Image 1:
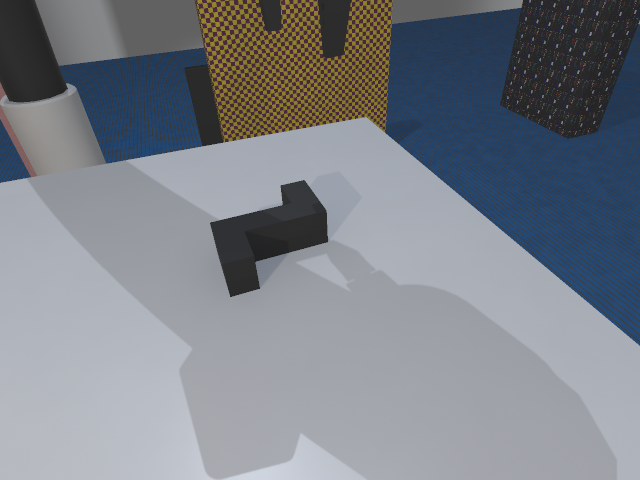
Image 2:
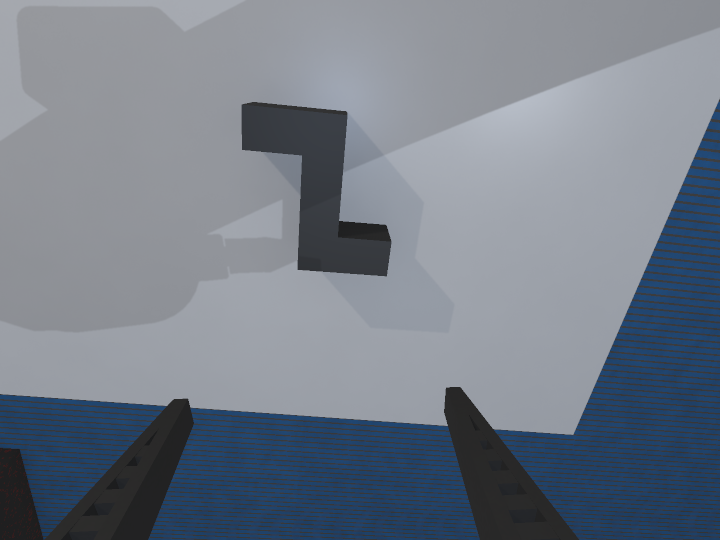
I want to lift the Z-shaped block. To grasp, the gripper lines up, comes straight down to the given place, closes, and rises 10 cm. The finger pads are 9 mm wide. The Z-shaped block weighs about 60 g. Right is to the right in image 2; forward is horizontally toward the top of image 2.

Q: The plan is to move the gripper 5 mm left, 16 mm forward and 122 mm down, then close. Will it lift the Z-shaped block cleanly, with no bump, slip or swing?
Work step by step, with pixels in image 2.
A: Open fingertips: (253, 223) and (387, 218)
Their height above the table: 8 mm
Way in: clear.
The fingers overlap it by 19 mm from their tips.
Width at the pads: 24 mm
Once gripped, the pads press on it about 10° from head-on.
Weight: about 60 g
Center of mass: (321, 191), 19 mm horizontally from the middle of where it's gripped
The pads can hold that.
Answer: Yes

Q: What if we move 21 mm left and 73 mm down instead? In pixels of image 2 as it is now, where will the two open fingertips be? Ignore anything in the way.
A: (196, 293) and (360, 287)

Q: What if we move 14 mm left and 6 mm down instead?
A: (149, 396) and (392, 386)

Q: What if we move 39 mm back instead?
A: (211, 507) and (434, 496)

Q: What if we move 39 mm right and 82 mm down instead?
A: (335, 281) and (489, 275)

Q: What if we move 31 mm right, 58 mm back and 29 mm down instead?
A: (317, 470) and (493, 461)

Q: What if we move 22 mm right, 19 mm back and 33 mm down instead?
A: (288, 386) and (479, 378)

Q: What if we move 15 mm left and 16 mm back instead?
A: (149, 456) and (391, 444)
